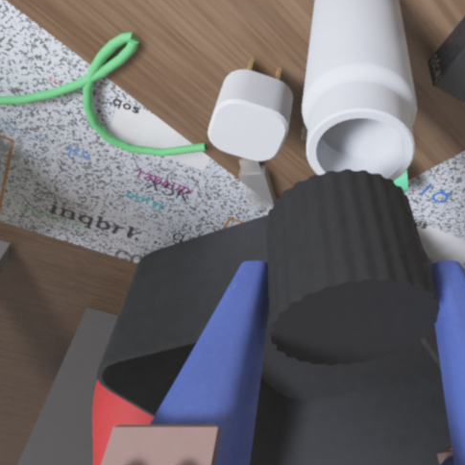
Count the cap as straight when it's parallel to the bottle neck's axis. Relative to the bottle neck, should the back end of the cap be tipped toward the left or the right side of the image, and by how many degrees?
Toward the left side, 8 degrees

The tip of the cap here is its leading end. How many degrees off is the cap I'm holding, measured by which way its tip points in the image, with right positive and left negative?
-8°

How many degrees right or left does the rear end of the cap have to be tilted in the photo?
8° left.

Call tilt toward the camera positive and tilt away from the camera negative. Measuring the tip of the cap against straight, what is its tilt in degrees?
+3°

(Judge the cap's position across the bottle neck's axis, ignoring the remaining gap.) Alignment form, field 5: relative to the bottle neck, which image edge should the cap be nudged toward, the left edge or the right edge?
Right edge

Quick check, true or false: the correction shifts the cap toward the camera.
True

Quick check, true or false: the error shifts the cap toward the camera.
False

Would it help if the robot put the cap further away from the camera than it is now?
No
